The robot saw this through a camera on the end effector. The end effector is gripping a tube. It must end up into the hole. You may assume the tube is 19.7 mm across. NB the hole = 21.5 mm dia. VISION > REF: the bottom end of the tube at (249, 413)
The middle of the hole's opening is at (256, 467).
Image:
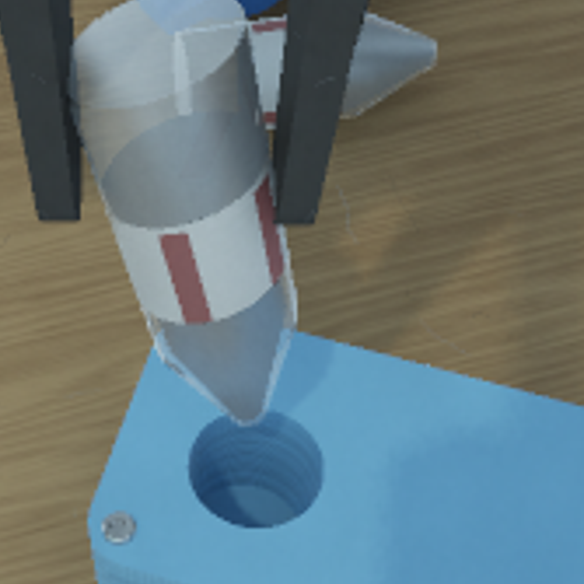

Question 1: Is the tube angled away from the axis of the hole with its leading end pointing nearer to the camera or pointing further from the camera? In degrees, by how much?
Nearer, 7°
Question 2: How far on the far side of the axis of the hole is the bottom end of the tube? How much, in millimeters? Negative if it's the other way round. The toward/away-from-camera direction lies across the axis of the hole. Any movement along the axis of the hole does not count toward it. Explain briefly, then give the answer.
Leading end at (249, 413), hole at (256, 467)
Gap along the axis ≈ 7.5 mm
Pushed straight in, it lands at (245, 441)
Its miss has a component of 24.0 px further from the camera
Scale that way ≈ 5.53 px/mm
Offset = 24.0 / 5.53 = 4.3 mm
=> 4.3
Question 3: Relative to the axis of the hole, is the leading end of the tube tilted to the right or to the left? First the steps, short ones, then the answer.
Leading end at (249, 413)
50 mm back along its center line: (161, 88)
If it were straight, that would be at (292, 125)
The difference has a component of 139.0 px to the left
At about 9.69 px/mm, that's 139.0 / 9.69 = 14.3 mm
Its rear end leans asin(14.3 / 50) = 17° that way, so its leading end points to the right
=> Right
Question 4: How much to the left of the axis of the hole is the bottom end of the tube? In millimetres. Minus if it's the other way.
2.3
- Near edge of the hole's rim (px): (246, 527)
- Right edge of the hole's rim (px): (323, 477)
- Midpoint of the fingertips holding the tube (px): (176, 202)
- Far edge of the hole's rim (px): (265, 409)
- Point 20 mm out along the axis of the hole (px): (269, 390)
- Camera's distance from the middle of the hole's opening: 15.1 cm
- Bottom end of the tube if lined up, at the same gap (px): (260, 440)
